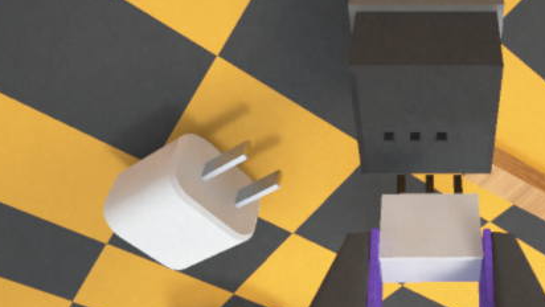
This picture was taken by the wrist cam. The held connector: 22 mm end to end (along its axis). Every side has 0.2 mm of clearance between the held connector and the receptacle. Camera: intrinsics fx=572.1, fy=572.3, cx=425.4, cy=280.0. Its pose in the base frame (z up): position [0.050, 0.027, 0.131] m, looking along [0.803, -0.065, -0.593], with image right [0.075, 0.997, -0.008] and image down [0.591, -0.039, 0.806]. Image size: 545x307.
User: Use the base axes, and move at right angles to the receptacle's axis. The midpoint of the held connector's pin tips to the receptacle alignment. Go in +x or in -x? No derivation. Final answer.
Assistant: -x
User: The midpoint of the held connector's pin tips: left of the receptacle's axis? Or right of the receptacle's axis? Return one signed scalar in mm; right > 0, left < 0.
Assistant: 3
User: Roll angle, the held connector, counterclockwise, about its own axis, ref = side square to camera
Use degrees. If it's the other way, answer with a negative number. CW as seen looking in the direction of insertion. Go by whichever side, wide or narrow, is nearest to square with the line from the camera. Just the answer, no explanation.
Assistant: -1
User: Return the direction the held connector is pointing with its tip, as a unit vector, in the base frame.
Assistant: [0.04, -0.02, -1.00]
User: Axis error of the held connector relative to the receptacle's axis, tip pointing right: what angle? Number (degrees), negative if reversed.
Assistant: -1
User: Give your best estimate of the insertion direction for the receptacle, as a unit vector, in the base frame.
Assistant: [0.00, 0.00, -1.00]
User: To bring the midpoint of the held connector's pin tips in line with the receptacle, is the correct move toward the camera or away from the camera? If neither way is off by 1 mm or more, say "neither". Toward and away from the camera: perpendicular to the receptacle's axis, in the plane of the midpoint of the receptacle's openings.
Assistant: neither
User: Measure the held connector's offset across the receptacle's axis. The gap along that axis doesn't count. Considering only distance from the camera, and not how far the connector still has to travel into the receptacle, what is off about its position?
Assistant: It is too far from the camera
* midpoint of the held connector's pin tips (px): (429, 177)
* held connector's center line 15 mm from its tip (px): (430, 238)
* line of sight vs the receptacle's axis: 40°
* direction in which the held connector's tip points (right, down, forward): [-0.01, -0.78, 0.62]
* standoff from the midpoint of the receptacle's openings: 10 mm
